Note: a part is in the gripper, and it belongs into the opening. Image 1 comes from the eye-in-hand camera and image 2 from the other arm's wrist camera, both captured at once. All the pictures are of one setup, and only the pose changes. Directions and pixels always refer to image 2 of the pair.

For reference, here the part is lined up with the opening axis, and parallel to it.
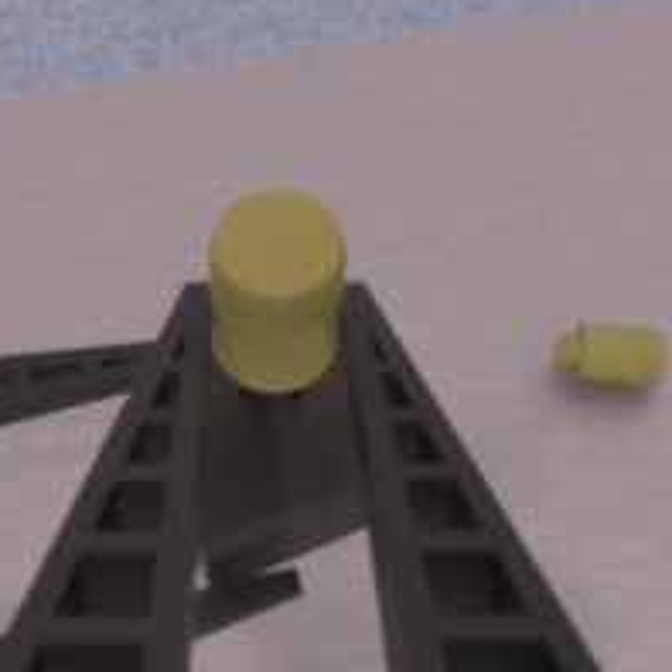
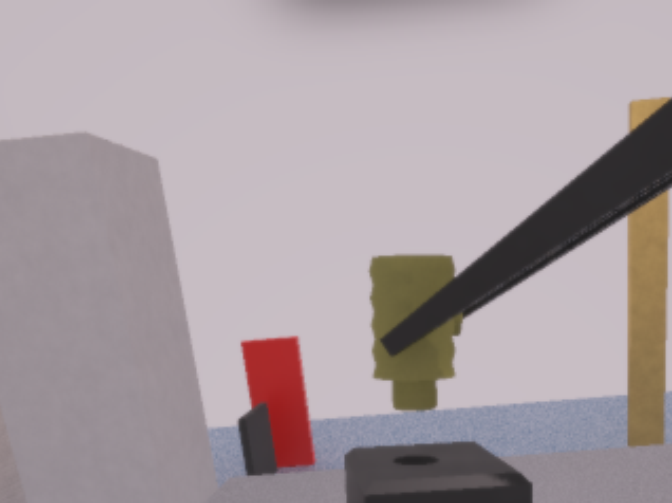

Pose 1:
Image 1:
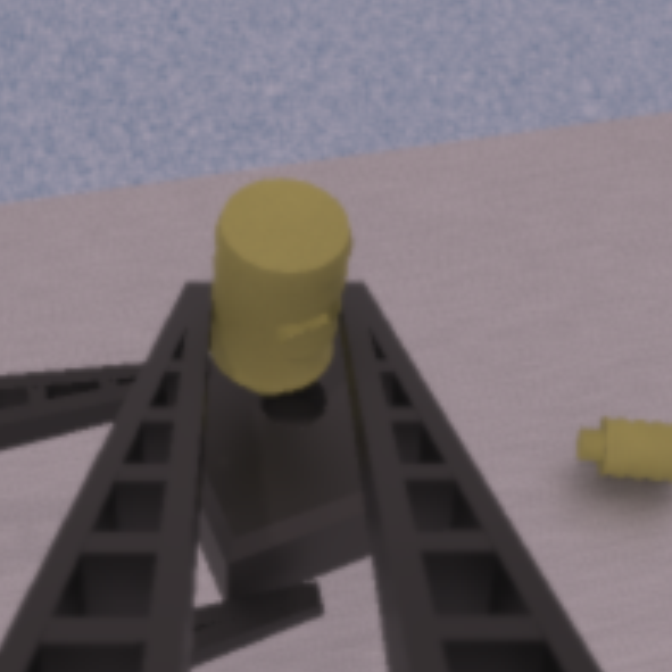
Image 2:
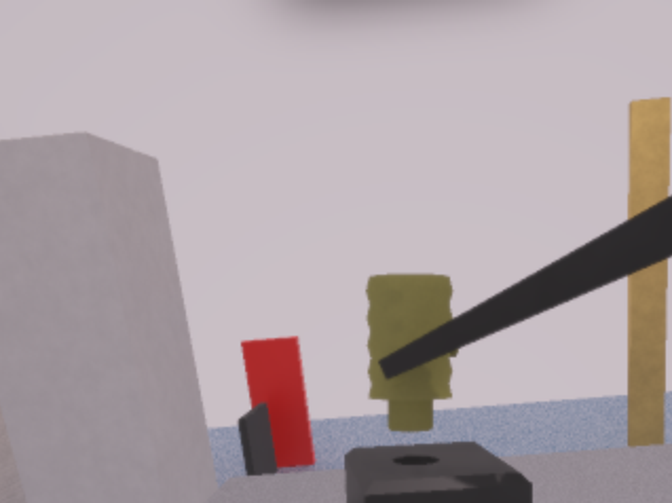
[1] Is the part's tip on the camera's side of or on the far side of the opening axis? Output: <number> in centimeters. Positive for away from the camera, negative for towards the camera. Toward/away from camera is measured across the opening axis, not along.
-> -0.44

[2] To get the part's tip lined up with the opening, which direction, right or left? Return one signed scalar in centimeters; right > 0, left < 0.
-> +0.11

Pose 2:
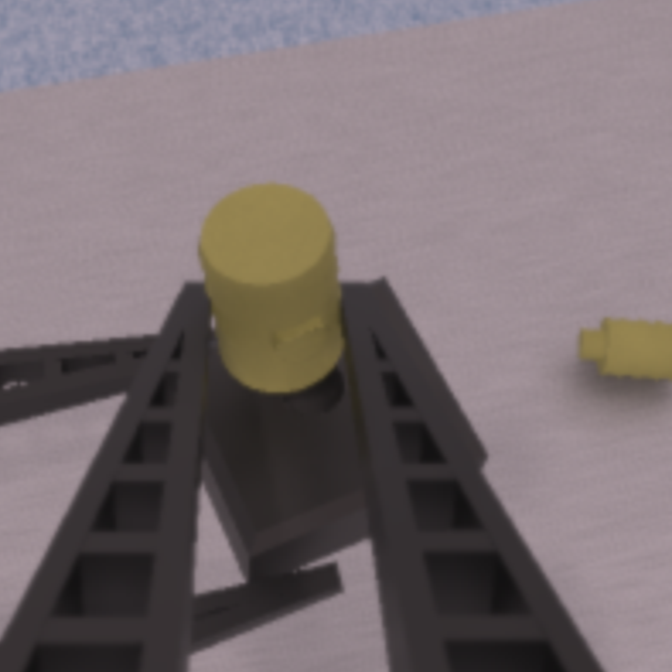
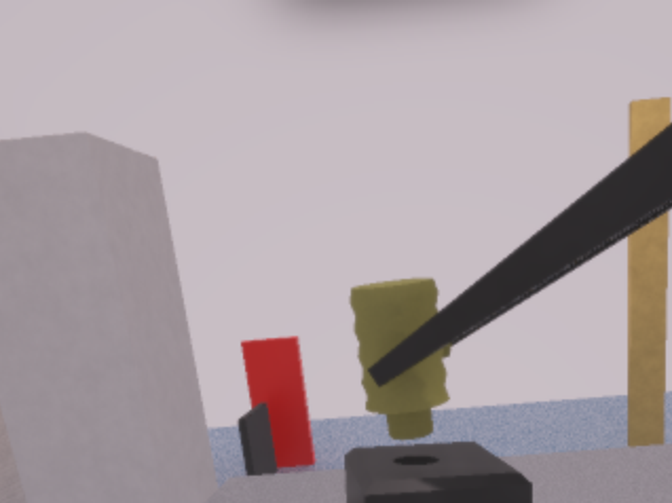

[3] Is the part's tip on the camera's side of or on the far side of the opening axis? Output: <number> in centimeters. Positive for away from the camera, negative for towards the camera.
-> -0.46

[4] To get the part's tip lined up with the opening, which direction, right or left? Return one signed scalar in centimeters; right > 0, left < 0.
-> +0.09

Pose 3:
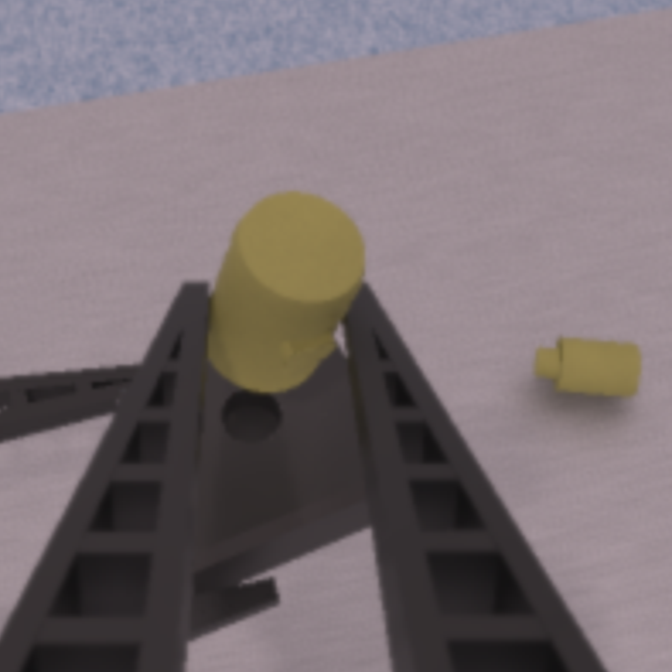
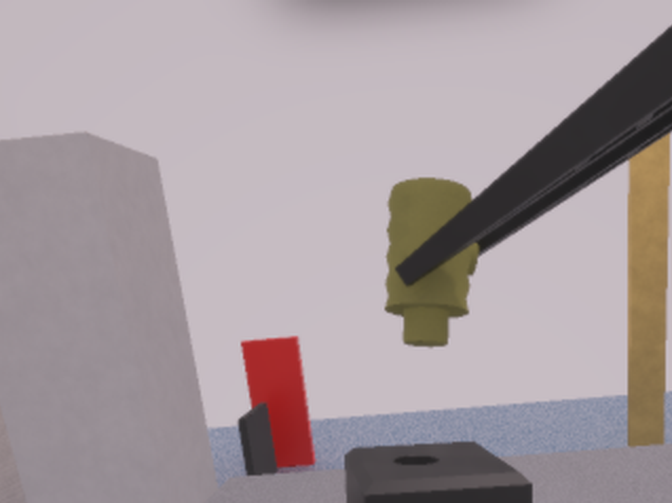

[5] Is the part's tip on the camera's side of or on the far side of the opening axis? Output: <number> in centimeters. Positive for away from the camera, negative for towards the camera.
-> -0.05

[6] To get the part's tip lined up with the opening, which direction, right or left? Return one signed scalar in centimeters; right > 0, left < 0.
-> -0.28
